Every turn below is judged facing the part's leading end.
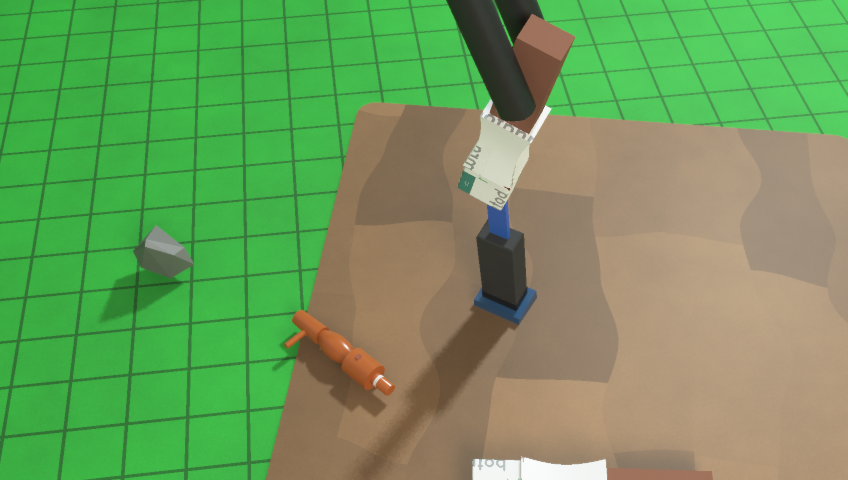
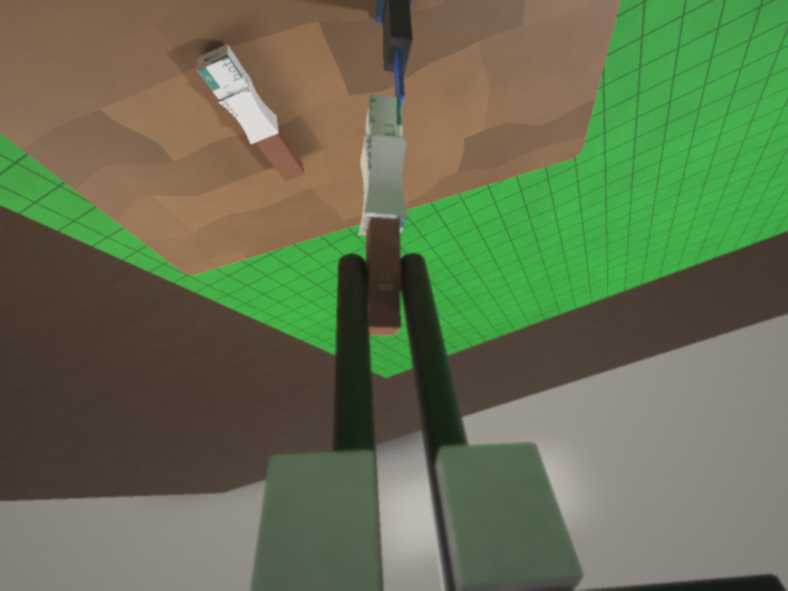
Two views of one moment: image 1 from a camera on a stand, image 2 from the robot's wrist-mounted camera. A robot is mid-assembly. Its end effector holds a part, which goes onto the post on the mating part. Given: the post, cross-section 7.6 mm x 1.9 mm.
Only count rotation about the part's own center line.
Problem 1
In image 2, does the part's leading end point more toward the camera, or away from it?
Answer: Away
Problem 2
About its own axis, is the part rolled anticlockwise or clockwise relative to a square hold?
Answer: Anticlockwise
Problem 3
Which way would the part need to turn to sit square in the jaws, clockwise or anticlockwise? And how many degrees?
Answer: Clockwise, 5 deg
